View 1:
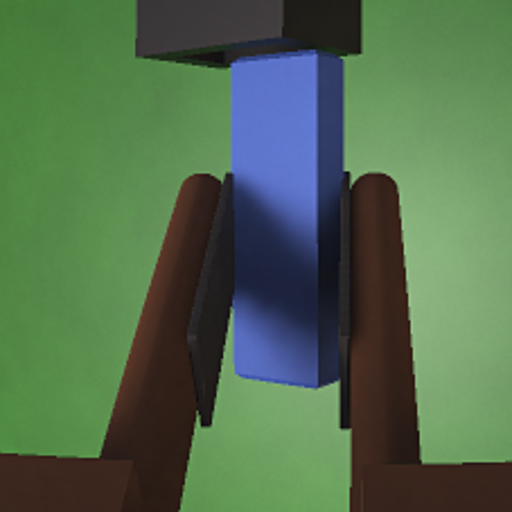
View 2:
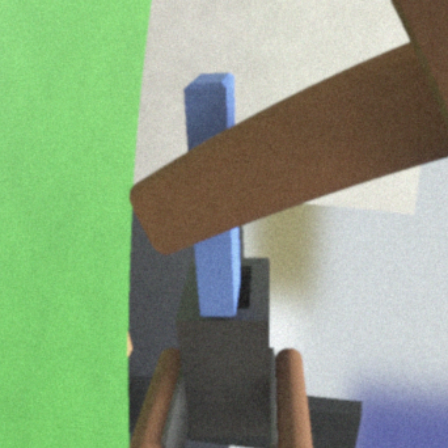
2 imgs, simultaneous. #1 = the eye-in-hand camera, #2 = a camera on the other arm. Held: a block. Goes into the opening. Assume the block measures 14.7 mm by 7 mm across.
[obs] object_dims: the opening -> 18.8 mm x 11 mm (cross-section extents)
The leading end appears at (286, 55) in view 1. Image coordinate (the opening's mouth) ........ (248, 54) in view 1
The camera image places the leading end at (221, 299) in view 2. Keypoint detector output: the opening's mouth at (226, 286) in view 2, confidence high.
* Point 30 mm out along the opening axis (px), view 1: (248, 259)
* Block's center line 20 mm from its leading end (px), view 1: (287, 195)
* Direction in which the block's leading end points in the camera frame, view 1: [0.00, -1.00, -0.07]
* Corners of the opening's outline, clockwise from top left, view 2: (206, 266), (251, 265), (249, 309), (197, 309)
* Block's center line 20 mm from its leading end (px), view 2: (216, 213)
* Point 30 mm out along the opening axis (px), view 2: (220, 158)
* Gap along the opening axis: 1 mm
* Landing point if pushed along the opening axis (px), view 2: (221, 302)
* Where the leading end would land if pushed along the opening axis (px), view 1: (286, 50)

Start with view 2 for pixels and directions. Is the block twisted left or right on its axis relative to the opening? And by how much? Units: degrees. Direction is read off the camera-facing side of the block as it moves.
2° left

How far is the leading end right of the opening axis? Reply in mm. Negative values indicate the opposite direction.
-1

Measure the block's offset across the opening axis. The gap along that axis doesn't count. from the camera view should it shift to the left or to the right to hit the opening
to the right

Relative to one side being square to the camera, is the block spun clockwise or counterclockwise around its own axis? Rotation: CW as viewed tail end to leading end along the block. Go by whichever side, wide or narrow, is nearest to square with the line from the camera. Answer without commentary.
Clockwise

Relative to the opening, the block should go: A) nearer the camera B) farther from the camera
B

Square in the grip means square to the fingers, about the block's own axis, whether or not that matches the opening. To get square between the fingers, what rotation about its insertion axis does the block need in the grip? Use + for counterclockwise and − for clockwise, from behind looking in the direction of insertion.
-31°

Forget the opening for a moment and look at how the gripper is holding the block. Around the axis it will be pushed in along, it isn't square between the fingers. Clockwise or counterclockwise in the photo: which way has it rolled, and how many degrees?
counterclockwise, 31 degrees
